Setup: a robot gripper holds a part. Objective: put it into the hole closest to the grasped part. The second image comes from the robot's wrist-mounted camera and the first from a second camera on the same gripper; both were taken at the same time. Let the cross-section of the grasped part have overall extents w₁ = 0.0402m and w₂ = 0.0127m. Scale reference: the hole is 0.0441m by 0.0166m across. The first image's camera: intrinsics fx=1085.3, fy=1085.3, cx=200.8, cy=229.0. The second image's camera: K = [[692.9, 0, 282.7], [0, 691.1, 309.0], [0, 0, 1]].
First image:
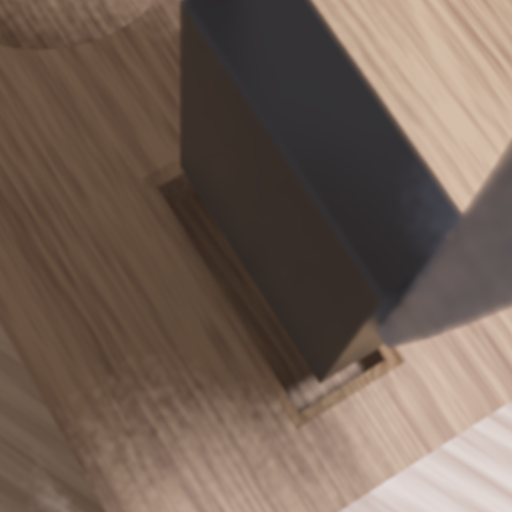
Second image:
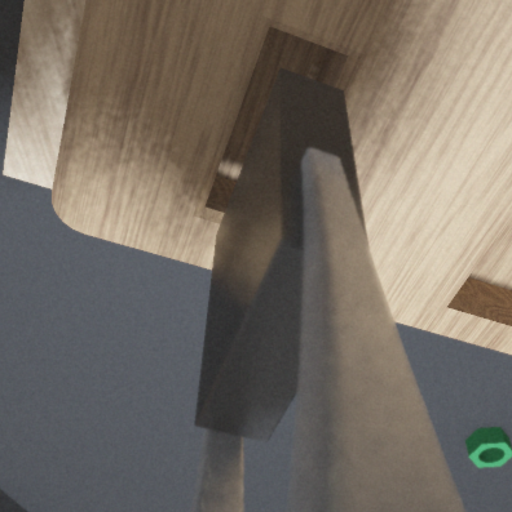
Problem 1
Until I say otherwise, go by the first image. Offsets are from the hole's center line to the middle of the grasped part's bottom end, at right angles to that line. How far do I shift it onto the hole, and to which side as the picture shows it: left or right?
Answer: 1.2 mm to the left
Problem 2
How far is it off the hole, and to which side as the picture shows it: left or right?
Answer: 1.2 mm to the right
